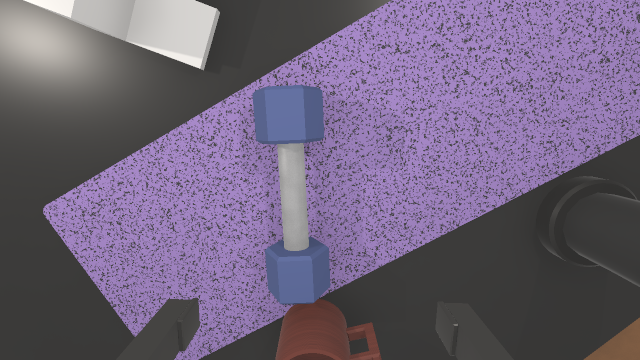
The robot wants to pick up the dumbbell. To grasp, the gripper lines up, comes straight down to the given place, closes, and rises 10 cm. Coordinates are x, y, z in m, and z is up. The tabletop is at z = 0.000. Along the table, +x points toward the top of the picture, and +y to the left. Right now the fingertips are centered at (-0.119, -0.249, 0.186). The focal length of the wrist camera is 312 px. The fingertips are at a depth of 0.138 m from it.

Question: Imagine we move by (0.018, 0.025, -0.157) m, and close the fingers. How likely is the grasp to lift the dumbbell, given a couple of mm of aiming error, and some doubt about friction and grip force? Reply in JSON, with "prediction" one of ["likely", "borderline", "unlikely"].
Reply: {"prediction": "borderline"}

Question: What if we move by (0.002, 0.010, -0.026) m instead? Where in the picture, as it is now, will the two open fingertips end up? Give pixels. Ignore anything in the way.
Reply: (199, 279) and (399, 281)

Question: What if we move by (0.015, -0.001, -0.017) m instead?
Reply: (211, 262) and (427, 265)

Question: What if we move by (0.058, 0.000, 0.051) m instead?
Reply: (105, 224) and (526, 230)

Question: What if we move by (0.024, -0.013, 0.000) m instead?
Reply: (224, 261) and (469, 265)

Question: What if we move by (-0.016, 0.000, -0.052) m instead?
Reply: (233, 284) and (403, 287)

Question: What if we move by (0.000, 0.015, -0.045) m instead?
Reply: (203, 266) and (383, 268)

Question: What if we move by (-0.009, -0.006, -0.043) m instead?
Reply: (239, 281) and (419, 284)

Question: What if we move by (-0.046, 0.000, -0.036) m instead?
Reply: (228, 346) and (408, 348)
